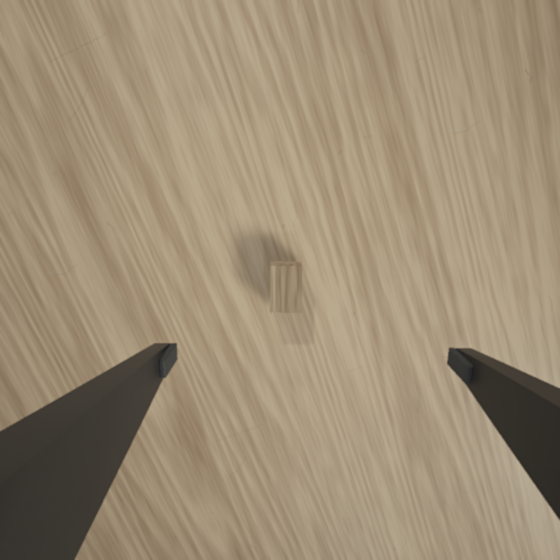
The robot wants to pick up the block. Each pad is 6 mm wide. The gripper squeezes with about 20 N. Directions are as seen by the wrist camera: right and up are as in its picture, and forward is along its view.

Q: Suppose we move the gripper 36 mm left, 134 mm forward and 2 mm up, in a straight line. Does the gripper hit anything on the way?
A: No

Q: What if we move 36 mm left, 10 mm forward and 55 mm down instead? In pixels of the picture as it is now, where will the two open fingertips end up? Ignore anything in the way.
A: (88, 491) and (338, 496)

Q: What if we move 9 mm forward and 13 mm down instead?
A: (184, 381) and (436, 386)

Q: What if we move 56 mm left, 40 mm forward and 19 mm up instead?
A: (77, 291) and (284, 295)

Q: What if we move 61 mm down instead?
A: (177, 524) and (447, 530)

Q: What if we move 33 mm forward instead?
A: (198, 336) and (413, 340)
